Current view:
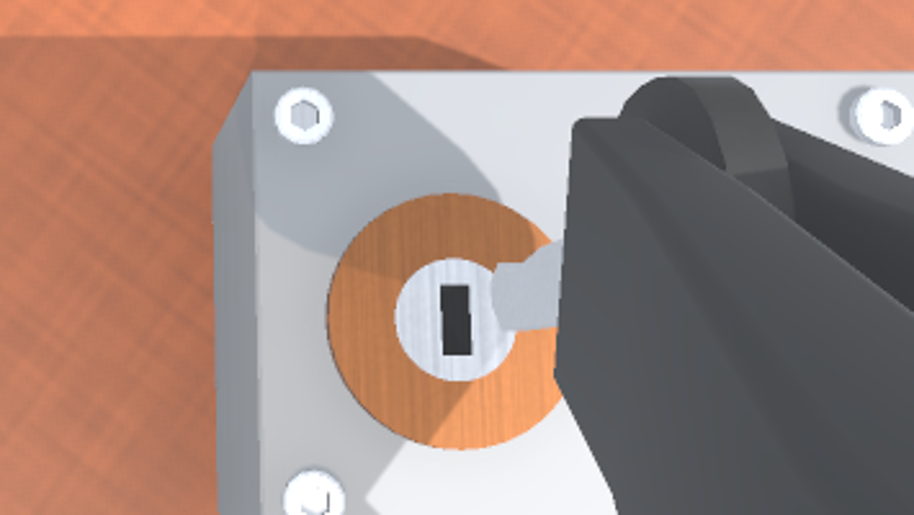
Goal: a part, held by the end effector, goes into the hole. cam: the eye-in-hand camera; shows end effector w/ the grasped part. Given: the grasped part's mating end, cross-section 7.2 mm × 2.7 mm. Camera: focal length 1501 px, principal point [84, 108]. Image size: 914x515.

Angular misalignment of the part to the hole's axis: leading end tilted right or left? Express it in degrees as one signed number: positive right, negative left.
0

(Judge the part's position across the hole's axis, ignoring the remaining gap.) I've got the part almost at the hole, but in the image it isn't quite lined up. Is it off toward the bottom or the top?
top
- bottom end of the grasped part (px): [505, 293]
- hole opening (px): [455, 319]
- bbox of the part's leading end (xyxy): [490, 281, 519, 304]
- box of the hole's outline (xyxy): [439, 284, 472, 355]
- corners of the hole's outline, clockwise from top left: [439, 284], [469, 284], [472, 355], [442, 355]
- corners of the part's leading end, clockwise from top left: [490, 281], [518, 281], [519, 304], [491, 304]
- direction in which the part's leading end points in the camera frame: [0.00, 0.18, 0.98]
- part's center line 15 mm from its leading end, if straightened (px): [553, 282]
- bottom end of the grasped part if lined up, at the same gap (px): [507, 310]
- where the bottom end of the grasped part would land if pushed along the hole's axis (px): [454, 304]
